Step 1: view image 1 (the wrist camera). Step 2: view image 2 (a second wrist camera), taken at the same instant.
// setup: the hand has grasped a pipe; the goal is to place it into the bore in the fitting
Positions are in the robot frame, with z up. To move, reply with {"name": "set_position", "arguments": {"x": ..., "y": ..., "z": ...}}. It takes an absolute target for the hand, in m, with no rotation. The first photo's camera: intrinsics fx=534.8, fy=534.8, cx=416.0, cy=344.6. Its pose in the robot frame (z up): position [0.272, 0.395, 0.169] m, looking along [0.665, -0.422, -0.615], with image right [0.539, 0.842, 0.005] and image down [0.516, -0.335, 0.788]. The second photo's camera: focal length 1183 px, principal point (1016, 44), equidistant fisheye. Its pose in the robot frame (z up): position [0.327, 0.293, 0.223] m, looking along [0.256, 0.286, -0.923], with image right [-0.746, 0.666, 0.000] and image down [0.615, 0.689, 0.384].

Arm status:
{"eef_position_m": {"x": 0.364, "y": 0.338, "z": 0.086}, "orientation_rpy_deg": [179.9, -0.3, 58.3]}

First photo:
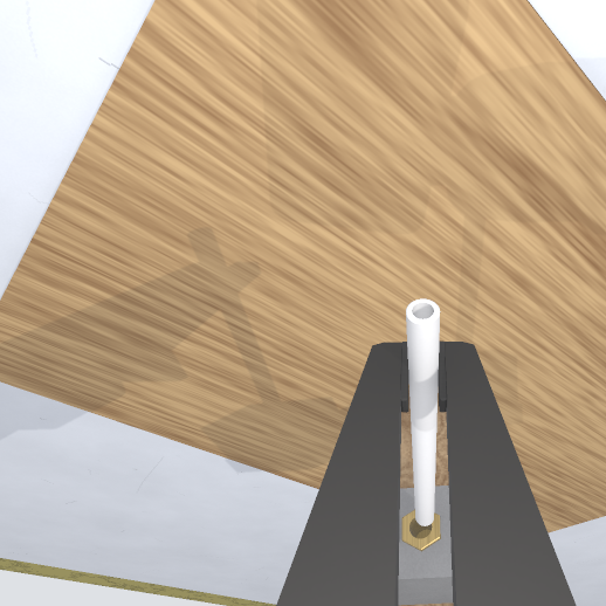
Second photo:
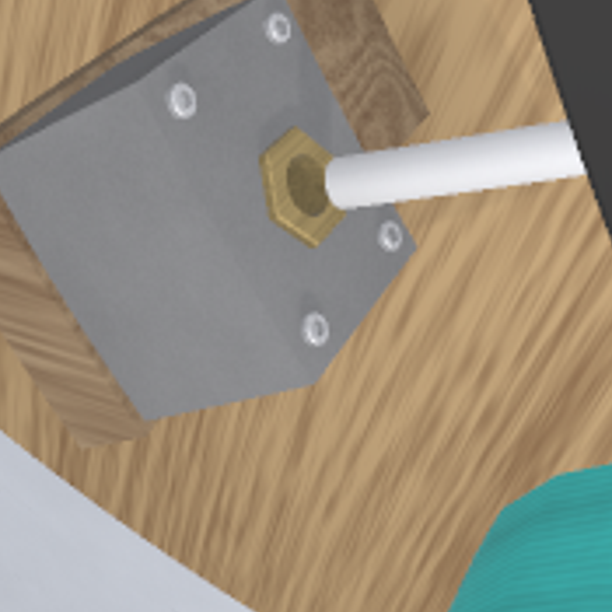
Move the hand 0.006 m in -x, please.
{"name": "set_position", "arguments": {"x": 0.358, "y": 0.338, "z": 0.086}}

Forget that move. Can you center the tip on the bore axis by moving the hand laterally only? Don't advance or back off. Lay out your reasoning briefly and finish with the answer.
Now at {"x": 0.364, "y": 0.338, "z": 0.086}
Move by {"x": -0.001, "y": -0.002, "z": 0.003}
x: 0.364 - 0.001 = 0.363
y: 0.338 - 0.002 = 0.336
z: 0.086 + 0.003 = 0.089
Answer: {"name": "set_position", "arguments": {"x": 0.363, "y": 0.336, "z": 0.089}}
